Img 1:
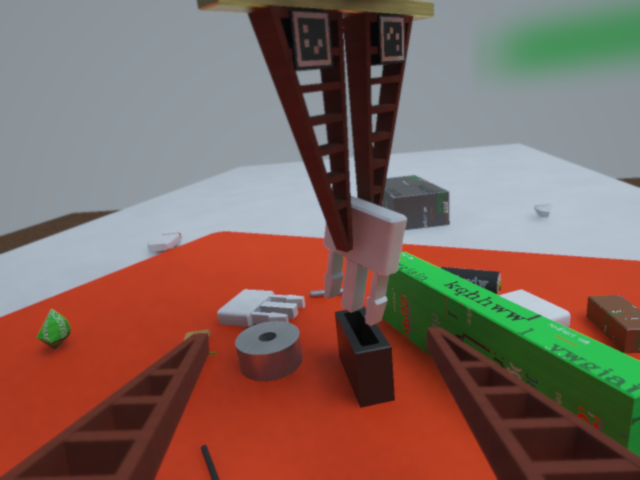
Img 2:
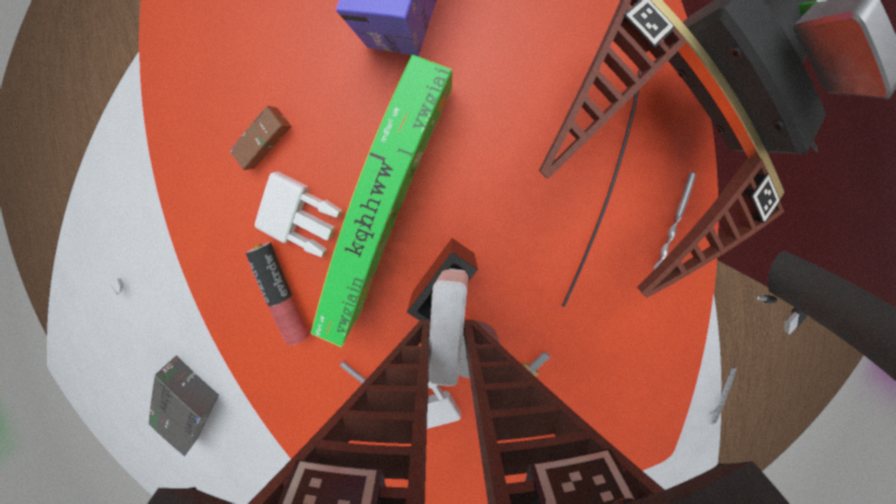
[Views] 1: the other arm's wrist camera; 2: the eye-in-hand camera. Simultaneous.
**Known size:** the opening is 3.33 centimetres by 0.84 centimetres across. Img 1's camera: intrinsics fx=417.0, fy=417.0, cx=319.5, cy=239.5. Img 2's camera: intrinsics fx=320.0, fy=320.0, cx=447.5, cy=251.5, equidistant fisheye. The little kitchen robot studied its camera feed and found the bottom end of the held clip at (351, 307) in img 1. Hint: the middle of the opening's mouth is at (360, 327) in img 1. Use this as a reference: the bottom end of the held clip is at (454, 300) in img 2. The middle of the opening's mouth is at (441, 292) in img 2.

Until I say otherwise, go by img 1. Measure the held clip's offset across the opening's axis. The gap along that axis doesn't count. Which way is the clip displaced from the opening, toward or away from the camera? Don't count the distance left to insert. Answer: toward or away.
toward

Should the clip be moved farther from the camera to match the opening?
Yes

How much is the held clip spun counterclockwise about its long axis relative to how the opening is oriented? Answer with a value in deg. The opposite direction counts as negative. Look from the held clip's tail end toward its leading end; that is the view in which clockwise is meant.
31

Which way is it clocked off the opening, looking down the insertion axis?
Counterclockwise

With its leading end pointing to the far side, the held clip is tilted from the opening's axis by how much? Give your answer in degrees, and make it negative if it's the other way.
5

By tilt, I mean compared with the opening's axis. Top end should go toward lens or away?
away

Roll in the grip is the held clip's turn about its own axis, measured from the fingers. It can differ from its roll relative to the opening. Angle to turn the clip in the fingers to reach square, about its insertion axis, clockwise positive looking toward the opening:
-5°

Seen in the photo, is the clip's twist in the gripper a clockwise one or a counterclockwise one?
It's a clockwise twist.
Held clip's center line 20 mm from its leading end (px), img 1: (357, 267)
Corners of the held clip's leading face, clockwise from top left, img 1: (323, 296), (335, 291), (382, 320), (370, 326)
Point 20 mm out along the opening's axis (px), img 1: (357, 287)
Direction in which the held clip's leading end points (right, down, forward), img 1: [-0.09, 0.92, 0.38]
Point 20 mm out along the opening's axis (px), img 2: (439, 310)
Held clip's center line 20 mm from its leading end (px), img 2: (451, 313)
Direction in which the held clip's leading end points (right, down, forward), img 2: [0.08, -0.10, 0.99]
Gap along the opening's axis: 1.33 cm
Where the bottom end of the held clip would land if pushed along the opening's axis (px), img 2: (454, 289)
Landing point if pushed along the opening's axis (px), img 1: (354, 334)
